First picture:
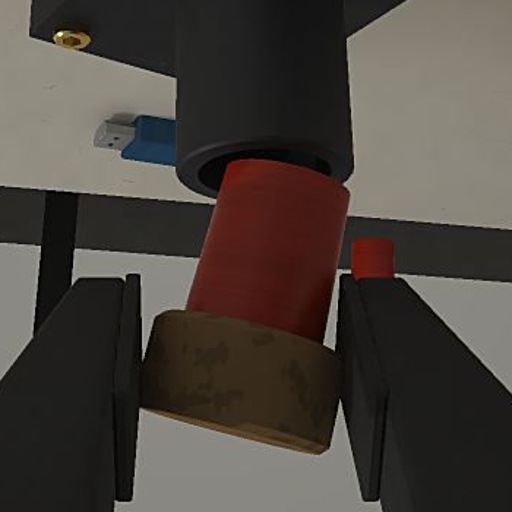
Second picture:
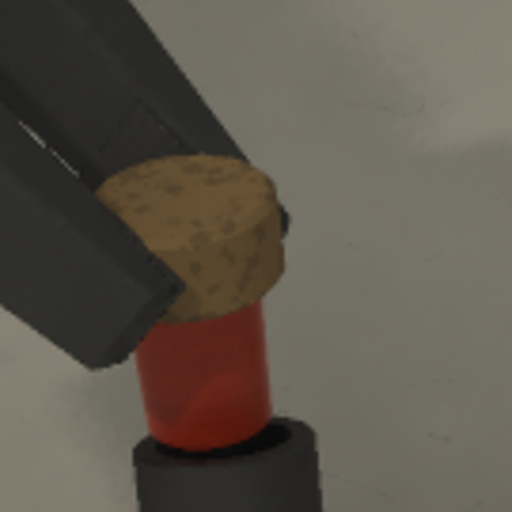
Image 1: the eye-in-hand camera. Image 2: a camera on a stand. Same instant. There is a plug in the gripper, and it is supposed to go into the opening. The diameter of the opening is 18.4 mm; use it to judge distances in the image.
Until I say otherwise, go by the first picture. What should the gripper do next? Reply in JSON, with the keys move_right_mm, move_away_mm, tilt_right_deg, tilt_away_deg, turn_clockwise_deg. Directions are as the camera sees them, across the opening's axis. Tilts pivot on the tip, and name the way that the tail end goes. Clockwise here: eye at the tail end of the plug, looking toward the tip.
{"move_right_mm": -3.1, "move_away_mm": 3.0, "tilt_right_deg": 15, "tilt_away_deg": -5, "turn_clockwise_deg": 0}
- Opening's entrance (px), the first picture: (264,174)
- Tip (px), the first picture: (288,182)
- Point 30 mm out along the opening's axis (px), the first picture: (270,395)
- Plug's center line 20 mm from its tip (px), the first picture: (253,328)
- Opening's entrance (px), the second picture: (223,439)
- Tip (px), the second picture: (209,415)
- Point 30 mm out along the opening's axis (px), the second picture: (200,219)
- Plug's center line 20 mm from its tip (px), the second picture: (191,285)
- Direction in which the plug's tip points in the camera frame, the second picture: [0.09, 0.86, 0.50]
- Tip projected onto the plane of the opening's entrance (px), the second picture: (211,433)
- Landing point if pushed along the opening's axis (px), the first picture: (287,165)
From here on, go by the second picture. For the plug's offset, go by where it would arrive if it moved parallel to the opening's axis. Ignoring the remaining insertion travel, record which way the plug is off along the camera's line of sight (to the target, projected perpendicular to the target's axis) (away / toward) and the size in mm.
Away, 4.0 mm
